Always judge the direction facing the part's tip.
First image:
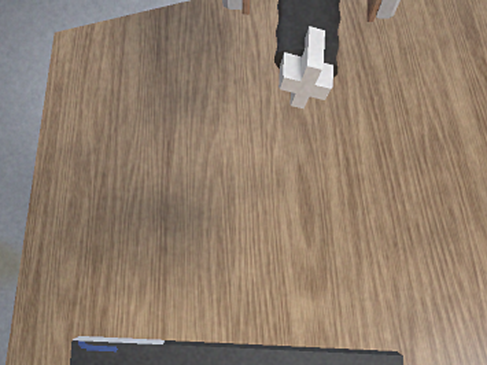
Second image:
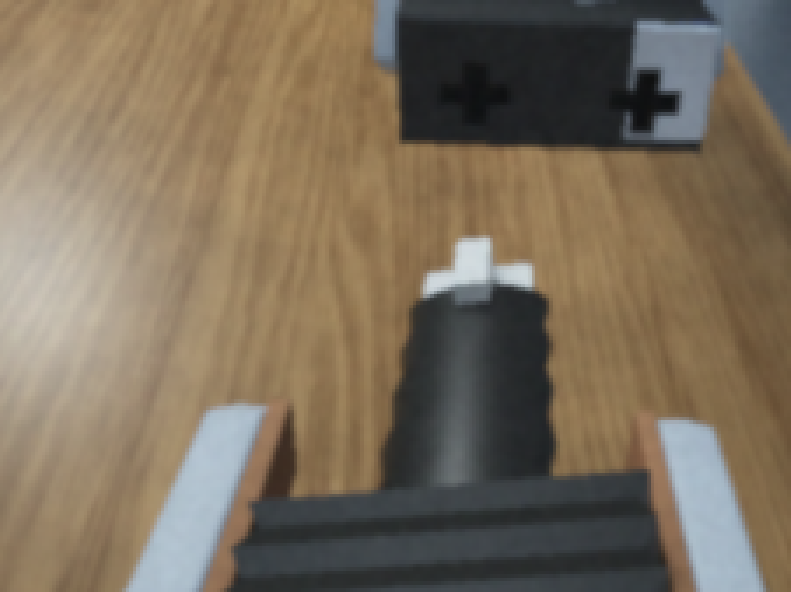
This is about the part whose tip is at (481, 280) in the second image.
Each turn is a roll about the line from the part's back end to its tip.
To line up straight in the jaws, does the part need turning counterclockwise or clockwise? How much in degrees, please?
11° counterclockwise
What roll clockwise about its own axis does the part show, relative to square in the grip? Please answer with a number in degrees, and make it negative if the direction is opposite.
+11
